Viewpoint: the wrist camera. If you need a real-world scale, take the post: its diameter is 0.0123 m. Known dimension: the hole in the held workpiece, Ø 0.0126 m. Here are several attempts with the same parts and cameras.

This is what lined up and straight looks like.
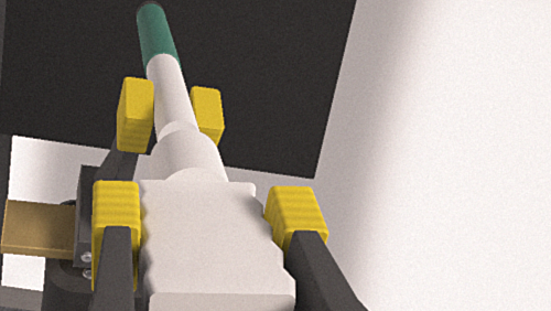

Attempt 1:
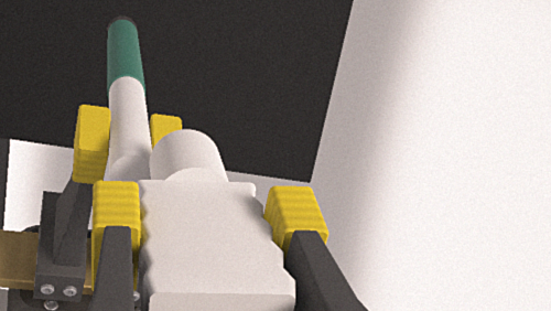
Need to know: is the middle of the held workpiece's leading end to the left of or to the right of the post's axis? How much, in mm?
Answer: Right, 14 mm
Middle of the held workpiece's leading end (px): [184, 162]

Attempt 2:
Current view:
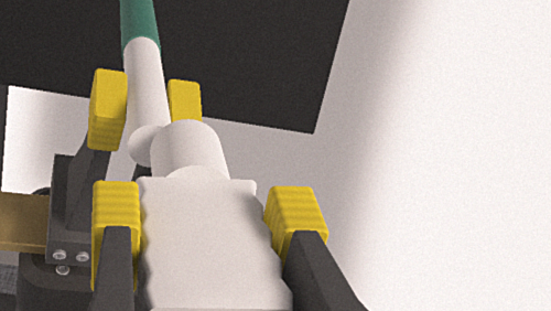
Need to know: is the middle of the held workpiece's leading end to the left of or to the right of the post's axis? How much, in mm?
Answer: Right, 9 mm
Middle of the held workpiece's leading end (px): [185, 151]

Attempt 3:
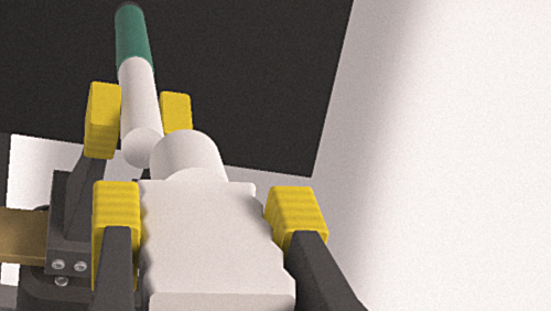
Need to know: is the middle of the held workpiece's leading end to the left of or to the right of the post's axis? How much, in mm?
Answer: Right, 10 mm
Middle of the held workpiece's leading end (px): [184, 162]

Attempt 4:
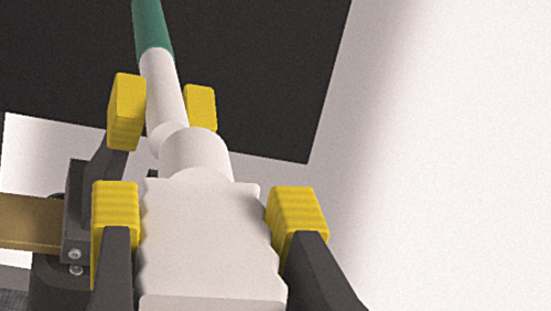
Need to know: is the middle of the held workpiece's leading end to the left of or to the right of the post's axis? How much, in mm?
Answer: Right, 5 mm
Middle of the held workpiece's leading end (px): [193, 159]
